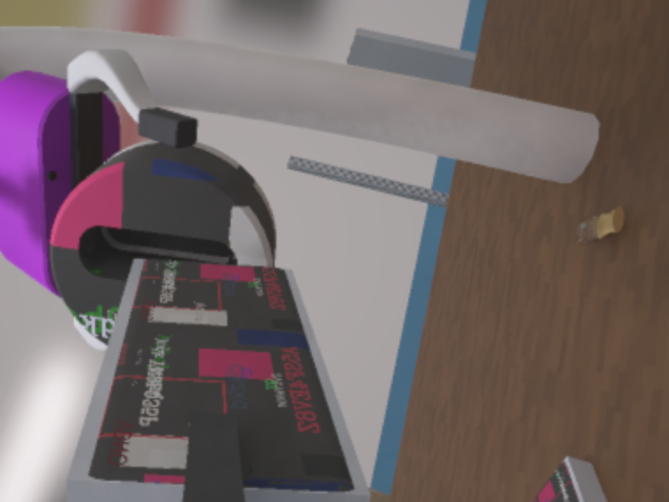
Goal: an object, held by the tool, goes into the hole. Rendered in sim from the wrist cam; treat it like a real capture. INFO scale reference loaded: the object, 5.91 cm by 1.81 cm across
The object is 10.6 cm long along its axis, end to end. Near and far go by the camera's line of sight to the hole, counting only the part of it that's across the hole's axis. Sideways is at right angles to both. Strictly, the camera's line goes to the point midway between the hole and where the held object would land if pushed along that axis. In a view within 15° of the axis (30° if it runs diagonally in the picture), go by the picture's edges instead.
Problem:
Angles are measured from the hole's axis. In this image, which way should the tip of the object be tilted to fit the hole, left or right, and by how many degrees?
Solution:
Right, 7 degrees
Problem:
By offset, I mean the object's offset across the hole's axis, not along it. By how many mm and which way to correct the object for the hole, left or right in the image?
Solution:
24 mm left
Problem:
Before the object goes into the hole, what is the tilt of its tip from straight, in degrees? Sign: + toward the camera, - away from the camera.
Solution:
-5°
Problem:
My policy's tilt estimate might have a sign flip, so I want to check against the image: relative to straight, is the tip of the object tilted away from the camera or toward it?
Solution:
The tip is tilted away from the camera.
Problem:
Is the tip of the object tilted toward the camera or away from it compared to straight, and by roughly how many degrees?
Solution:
Away from the camera, 5°
